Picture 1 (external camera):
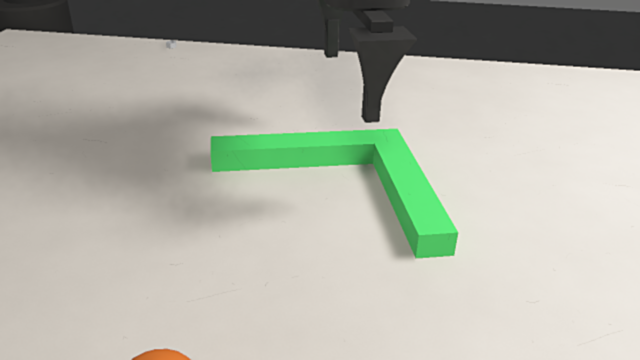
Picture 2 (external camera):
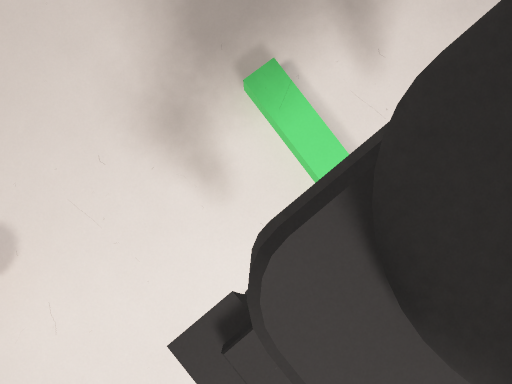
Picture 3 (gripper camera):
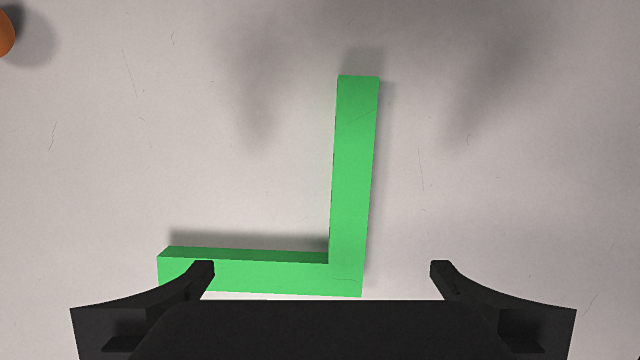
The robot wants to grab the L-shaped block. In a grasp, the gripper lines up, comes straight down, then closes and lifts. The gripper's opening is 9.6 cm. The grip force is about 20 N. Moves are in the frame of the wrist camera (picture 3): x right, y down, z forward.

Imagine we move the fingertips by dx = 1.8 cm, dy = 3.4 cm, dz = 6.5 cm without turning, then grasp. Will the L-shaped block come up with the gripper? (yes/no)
no

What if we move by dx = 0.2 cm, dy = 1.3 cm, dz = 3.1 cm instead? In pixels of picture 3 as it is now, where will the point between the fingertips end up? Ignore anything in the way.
(325, 277)

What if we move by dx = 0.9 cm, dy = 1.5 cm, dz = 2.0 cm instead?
(339, 286)

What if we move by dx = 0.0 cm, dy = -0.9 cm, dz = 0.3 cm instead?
(321, 248)

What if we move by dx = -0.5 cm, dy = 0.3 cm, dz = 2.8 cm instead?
(312, 259)

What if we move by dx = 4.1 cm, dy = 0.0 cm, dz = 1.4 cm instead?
(404, 260)
